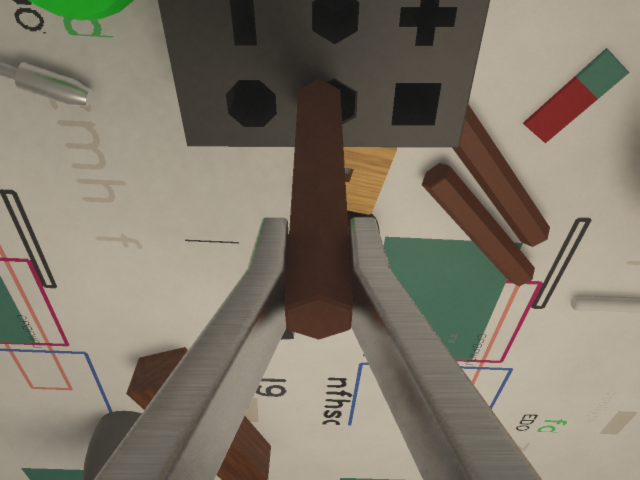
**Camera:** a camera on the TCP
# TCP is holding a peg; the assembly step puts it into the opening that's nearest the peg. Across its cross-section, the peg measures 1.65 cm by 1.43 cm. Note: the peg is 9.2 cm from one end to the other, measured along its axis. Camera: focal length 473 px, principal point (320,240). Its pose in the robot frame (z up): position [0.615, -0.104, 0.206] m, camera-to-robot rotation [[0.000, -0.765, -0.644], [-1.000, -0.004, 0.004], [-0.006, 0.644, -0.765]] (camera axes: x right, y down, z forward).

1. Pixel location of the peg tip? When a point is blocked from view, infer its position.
(319,99)

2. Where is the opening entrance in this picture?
(333,104)

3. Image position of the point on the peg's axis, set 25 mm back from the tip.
(319,140)

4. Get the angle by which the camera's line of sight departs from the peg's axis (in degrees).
29

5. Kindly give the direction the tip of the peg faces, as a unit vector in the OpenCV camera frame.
[0.00, -0.72, 0.70]

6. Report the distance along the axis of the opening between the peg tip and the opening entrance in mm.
2.1 mm

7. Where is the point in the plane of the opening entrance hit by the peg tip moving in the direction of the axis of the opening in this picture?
(319,97)

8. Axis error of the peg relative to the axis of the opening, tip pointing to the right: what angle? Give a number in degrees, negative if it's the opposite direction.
0

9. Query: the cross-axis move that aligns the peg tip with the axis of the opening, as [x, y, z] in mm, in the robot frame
[-2.7, -5.1, 0.0]

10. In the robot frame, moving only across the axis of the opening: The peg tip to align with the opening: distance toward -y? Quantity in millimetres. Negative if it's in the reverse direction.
5.1

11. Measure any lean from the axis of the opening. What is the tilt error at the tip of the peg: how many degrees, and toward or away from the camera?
6° toward the camera

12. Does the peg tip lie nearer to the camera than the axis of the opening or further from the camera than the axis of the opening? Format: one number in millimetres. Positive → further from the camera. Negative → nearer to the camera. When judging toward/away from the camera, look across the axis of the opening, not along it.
-2.8

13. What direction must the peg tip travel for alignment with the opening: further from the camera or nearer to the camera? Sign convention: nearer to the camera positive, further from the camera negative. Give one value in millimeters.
-2.8

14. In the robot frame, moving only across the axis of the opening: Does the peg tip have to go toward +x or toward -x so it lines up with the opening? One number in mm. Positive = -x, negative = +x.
2.7

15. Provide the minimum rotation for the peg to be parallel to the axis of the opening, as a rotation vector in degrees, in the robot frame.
[0, 6, 0]

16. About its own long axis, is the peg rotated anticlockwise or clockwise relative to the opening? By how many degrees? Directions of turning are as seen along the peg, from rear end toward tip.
0°

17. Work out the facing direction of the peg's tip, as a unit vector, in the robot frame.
[0.10, 0.01, -0.99]
